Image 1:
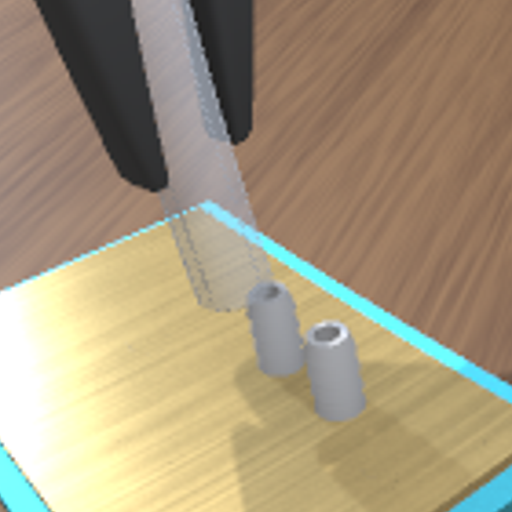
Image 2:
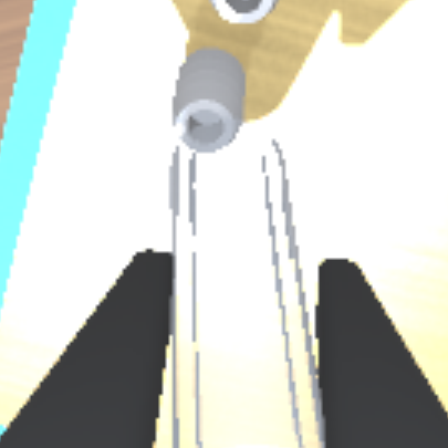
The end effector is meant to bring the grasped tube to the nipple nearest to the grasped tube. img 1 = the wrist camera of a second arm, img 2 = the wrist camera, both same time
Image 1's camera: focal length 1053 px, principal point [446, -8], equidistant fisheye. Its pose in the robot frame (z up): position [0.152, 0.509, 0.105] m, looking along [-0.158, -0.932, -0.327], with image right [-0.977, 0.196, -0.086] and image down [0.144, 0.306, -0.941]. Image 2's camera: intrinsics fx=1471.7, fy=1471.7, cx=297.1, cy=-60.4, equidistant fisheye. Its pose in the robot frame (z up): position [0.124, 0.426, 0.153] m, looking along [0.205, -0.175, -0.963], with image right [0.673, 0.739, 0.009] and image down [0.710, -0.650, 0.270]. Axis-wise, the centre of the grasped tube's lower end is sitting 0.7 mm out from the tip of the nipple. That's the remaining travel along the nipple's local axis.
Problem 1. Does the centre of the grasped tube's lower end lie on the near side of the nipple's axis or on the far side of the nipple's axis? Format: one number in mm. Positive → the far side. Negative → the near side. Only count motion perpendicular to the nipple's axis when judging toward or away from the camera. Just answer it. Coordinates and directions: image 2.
3.9
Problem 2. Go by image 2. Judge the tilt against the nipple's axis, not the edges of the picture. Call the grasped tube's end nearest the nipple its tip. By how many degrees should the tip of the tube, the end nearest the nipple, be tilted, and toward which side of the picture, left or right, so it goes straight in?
4° to the right
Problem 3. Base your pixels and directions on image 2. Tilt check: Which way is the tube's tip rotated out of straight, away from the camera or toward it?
The tip is rotated 3° toward the camera.
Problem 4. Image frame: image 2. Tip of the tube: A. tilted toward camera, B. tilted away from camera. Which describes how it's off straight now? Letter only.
A
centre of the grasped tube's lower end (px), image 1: [235, 288]
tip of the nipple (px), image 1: [267, 292]
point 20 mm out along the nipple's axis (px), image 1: [243, 172]
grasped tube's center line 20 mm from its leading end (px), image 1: [195, 171]
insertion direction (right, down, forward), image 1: [0.09, 0.94, 0.33]
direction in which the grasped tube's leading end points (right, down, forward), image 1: [0.18, 0.92, 0.34]
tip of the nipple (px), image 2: [205, 126]
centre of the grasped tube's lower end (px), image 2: [227, 167]
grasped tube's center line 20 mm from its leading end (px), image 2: [235, 276]
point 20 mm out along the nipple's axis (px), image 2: [193, 216]
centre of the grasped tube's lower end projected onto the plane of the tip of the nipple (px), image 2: [228, 165]
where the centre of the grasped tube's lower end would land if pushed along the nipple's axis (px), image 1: [236, 292]
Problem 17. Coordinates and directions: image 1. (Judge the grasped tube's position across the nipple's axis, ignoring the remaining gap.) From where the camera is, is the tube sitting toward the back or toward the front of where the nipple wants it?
back
